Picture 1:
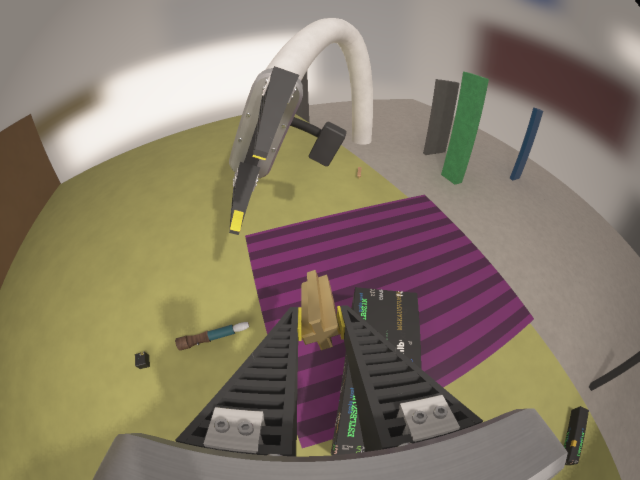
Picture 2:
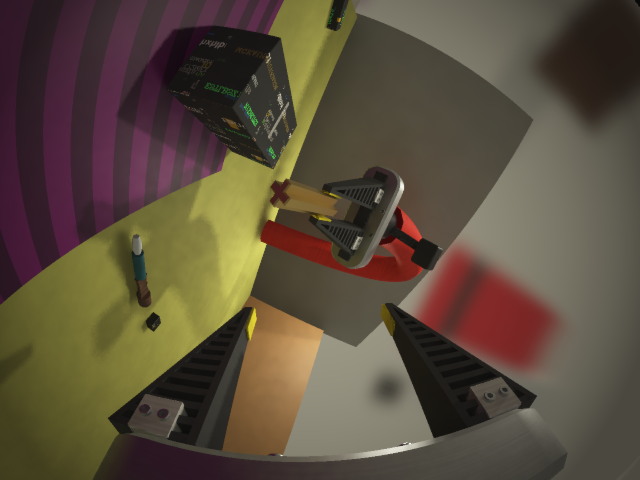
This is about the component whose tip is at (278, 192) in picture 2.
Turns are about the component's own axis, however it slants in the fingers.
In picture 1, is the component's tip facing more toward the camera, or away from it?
away
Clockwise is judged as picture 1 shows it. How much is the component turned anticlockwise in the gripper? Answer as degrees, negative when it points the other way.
19
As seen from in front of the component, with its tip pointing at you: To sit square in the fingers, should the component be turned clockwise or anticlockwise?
anticlockwise
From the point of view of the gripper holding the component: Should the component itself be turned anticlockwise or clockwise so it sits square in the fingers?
clockwise
